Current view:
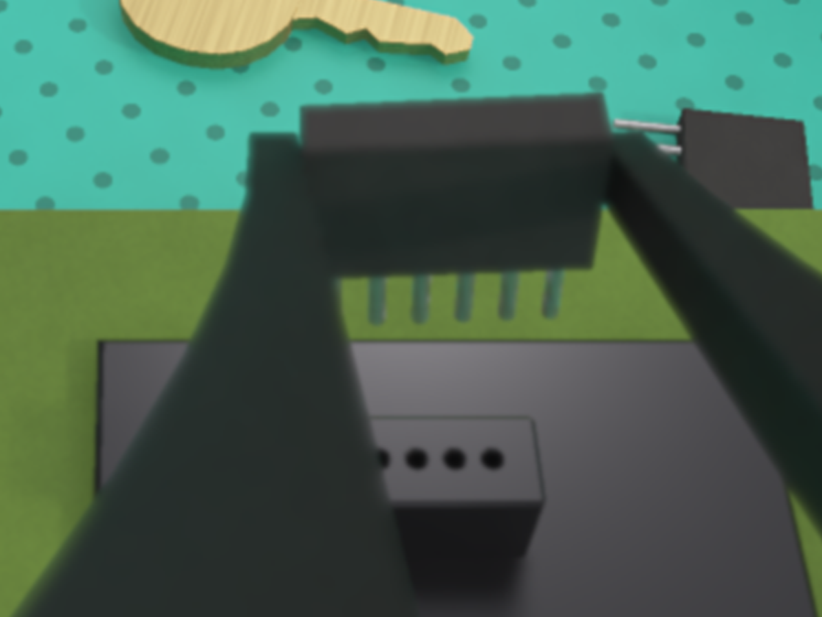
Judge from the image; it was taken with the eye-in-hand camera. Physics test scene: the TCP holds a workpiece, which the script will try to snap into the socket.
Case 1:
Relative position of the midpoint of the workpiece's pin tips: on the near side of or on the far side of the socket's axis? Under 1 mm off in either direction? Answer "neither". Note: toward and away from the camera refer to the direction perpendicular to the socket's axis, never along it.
neither

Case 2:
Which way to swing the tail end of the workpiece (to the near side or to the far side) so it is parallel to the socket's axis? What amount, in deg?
Near side, 2 deg

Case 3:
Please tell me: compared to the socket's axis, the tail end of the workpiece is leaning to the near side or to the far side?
Far side

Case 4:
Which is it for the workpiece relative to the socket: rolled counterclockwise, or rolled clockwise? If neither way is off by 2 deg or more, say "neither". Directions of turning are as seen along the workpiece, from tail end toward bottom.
neither

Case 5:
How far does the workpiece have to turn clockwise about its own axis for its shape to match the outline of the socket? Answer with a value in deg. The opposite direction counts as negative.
0

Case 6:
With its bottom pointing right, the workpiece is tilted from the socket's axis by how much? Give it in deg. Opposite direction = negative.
5

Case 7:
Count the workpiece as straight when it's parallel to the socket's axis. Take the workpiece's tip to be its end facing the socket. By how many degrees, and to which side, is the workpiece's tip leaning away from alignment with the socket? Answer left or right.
5 degrees, right

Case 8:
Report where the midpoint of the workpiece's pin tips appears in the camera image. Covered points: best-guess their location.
(441, 315)

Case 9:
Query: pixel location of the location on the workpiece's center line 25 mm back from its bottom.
(454, 120)

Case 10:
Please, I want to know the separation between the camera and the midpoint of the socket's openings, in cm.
18.0 cm

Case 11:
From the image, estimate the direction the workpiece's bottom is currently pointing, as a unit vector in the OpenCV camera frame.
[0.07, 0.69, 0.72]

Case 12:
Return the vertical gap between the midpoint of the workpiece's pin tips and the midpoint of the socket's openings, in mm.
27 mm

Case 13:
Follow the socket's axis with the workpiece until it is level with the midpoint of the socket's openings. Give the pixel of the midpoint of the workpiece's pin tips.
(408, 465)

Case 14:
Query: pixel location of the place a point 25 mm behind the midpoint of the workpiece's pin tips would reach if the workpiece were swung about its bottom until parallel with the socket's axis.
(480, 135)
